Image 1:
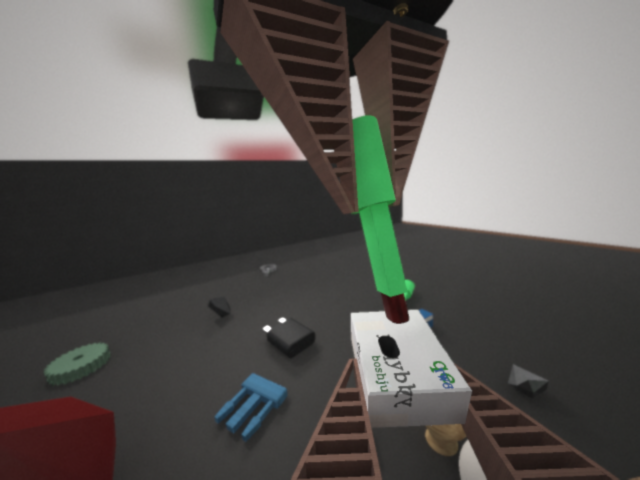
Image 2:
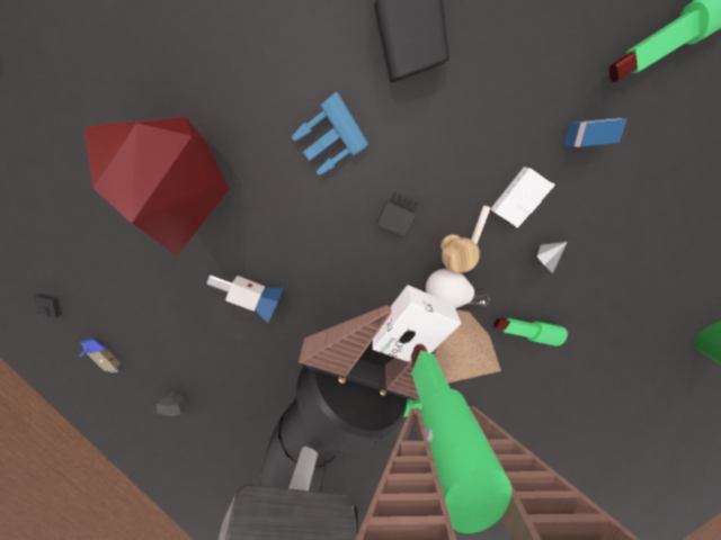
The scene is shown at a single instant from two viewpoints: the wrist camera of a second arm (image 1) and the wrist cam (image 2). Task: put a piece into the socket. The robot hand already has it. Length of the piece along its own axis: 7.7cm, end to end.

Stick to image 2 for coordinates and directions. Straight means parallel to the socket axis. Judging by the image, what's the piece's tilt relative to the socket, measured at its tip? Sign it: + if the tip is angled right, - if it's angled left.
-5.1°
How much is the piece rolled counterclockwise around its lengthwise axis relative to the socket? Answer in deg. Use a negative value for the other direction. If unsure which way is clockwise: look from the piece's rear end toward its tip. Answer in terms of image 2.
+9.6
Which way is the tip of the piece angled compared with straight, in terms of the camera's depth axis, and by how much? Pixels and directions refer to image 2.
Away from the camera, 21.2°
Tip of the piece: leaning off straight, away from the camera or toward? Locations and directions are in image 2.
Away
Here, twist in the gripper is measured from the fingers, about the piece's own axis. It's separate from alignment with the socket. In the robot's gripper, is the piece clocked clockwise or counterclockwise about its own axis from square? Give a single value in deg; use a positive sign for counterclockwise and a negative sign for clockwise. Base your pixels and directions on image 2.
-19.4
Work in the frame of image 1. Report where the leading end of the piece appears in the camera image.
(397, 318)
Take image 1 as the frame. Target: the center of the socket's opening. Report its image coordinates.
(388, 346)
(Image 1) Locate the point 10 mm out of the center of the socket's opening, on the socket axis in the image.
(389, 325)
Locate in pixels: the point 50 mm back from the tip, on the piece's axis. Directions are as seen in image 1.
(369, 196)
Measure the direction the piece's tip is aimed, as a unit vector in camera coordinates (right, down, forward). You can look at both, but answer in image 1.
[0.22, 0.98, -0.02]
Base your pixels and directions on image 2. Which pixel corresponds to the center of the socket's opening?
(407, 336)
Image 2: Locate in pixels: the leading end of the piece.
(418, 352)
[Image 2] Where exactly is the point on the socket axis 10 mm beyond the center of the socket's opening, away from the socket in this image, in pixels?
(409, 350)
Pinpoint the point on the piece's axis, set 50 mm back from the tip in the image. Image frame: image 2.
(446, 423)
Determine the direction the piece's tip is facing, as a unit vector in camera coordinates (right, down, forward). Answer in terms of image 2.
[0.01, -0.22, 0.98]
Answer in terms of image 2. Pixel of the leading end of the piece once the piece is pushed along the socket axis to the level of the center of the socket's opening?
(414, 336)
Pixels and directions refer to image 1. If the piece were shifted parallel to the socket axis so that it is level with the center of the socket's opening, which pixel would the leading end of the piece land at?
(396, 341)
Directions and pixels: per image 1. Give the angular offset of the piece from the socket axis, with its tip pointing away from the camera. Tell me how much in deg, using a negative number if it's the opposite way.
-15.7
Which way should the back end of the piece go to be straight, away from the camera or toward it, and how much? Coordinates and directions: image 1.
Toward the camera, 15.7 degrees.
